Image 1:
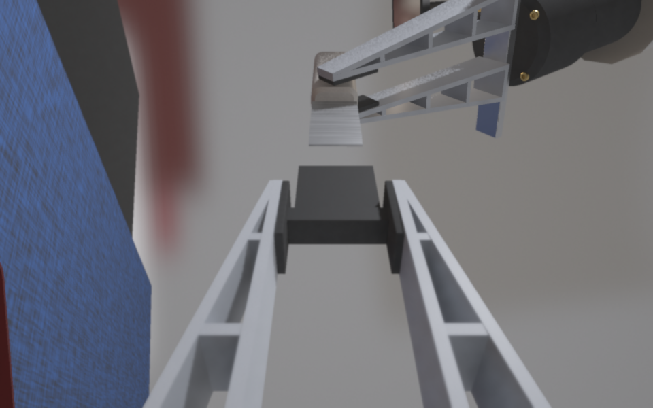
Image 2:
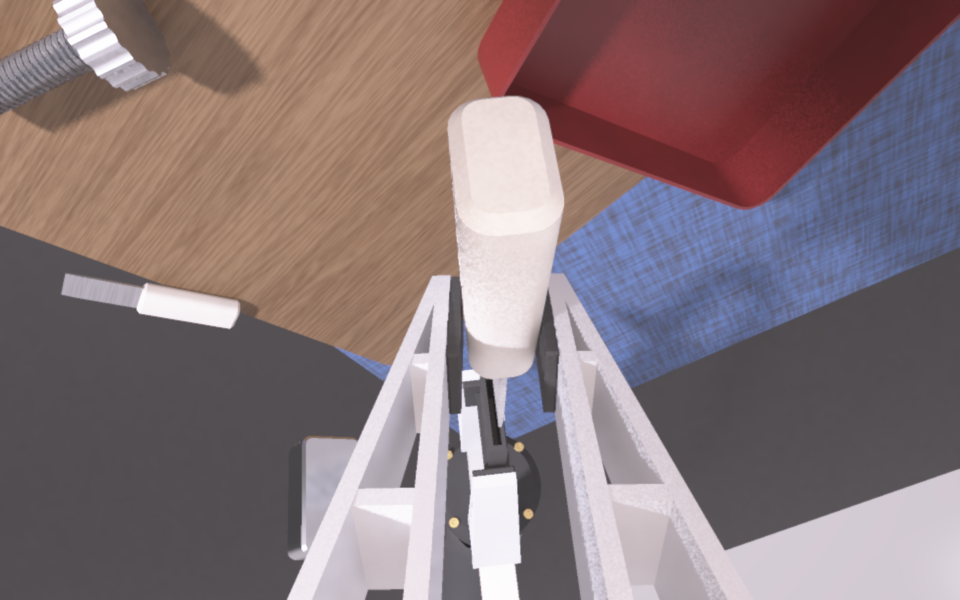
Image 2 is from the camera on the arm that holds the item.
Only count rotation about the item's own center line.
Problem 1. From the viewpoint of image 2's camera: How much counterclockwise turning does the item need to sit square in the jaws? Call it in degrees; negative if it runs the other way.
-6
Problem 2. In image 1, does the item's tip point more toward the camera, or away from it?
toward
